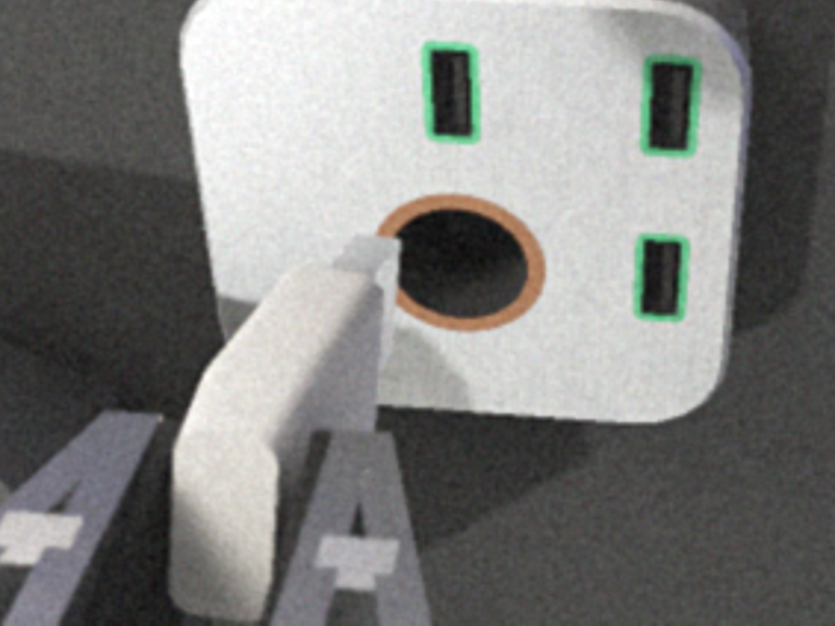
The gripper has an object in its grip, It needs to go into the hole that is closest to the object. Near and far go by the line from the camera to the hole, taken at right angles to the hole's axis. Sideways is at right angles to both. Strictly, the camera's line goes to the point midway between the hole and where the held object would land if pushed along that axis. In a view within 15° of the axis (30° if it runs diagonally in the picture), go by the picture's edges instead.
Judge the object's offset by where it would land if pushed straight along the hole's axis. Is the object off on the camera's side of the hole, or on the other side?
the other side
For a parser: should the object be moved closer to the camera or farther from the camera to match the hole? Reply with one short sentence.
It should be moved closer to the camera.
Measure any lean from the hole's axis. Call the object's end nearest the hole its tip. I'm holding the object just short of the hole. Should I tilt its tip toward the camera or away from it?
Toward the camera.
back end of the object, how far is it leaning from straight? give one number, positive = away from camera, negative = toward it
-13.9°
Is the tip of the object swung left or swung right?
It's swung right.
